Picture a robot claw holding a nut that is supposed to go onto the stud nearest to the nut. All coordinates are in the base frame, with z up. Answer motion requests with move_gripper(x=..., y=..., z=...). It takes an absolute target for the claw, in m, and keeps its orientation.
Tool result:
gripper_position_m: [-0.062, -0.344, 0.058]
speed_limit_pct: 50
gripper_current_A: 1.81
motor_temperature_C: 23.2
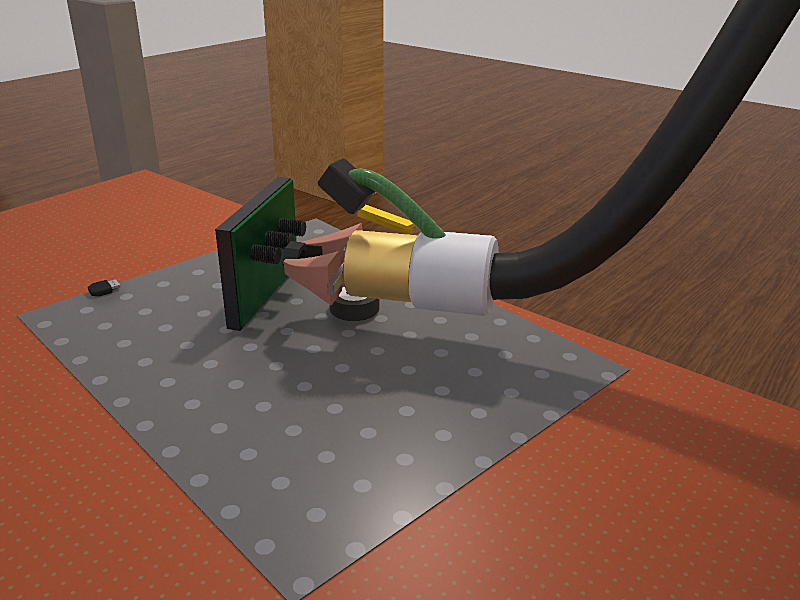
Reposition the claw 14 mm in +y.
move_gripper(x=-0.062, y=-0.330, z=0.058)
